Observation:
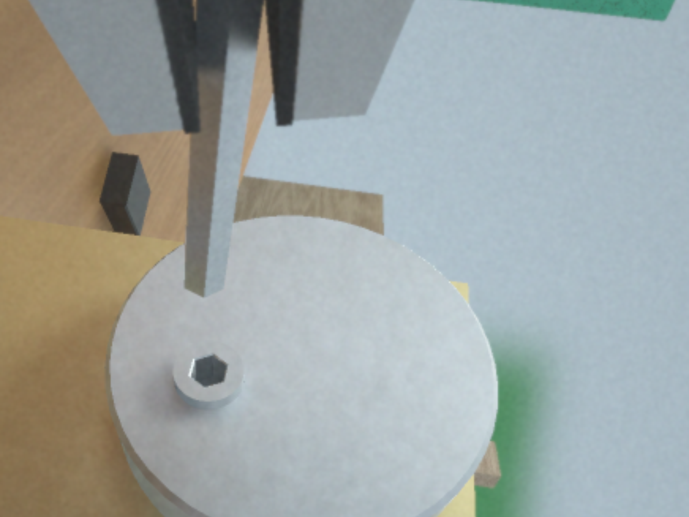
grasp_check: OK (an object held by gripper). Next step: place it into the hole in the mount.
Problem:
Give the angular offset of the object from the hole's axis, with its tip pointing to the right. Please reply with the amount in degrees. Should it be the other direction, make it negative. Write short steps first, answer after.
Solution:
Tip at (203, 281)
30 mm back along its center line: (220, 93)
If it were straight, that would be at (191, 81)
The difference has a component of 27.7 px to the right
At about 10.39 px/mm, that's 27.7 / 10.39 = 2.7 mm
Its tail end leans asin(2.7 / 30) = 5° that way, so its tip points to the left
Answer: -5
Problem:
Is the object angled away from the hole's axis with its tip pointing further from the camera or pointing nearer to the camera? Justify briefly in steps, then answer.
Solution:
If it were straight, the object would be seen about 40° from end-on
It's seen about 37° from end-on
Its tail end leans 40 - 37 = 3° nearer to the camera, so its tip points further from the camera
Answer: Further
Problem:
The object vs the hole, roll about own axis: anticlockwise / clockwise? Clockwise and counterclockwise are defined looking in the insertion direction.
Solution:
Anticlockwise
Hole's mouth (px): (208, 370)
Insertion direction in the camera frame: [-0.02, 0.54, 0.84]
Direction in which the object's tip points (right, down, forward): [-0.11, 0.48, 0.87]
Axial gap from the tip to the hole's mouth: 23.7 mm
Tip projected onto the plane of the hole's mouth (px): (208, 370)
